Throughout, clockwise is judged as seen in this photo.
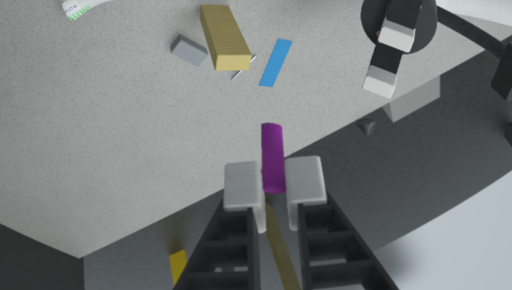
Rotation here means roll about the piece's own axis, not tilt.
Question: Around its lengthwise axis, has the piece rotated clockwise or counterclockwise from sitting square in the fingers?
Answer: clockwise
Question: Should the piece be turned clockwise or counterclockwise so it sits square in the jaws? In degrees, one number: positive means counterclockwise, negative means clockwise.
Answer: 18
